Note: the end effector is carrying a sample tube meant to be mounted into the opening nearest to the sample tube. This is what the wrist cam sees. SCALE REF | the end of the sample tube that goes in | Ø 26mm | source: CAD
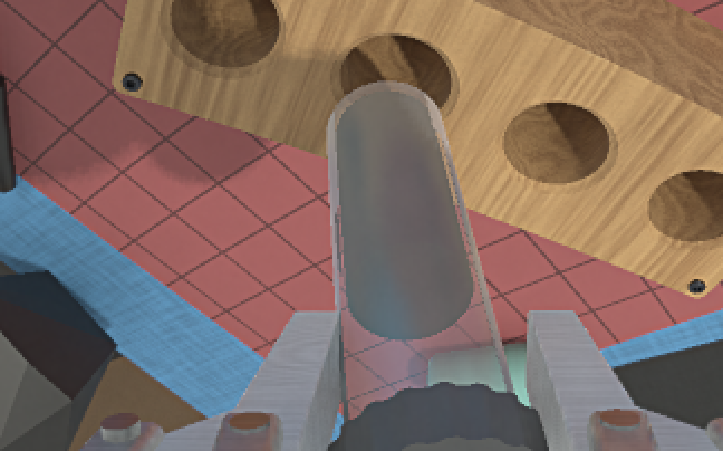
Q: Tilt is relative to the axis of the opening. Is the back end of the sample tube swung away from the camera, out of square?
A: No
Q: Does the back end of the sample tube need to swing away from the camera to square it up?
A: Yes
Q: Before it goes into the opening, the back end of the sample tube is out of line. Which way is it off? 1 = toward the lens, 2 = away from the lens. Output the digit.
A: 1
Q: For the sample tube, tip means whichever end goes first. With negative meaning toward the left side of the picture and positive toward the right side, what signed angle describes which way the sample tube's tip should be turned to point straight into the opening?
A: +10°
